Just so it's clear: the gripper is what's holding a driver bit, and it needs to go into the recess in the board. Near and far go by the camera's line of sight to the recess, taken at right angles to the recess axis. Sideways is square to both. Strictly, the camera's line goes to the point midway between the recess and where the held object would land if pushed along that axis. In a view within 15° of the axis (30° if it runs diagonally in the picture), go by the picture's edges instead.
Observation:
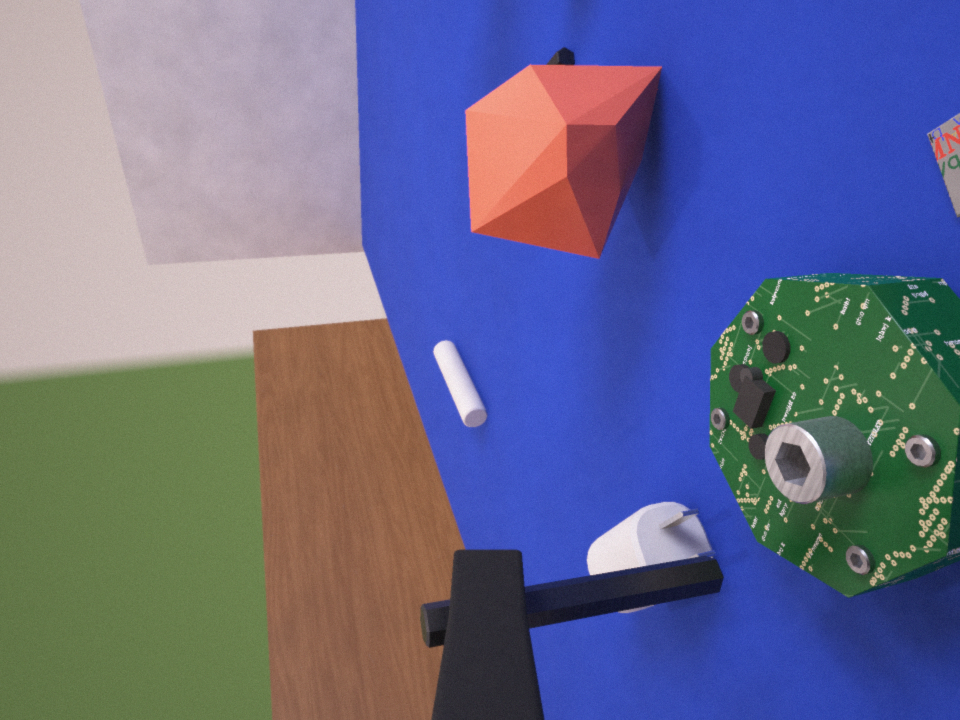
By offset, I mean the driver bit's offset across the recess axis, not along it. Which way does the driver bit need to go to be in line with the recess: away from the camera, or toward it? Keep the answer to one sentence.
It needs to go toward the camera.

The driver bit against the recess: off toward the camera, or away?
away

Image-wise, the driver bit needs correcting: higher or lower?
Higher

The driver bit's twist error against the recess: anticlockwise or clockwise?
The twist error is anticlockwise.

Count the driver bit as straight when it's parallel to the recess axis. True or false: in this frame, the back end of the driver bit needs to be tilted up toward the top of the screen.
False
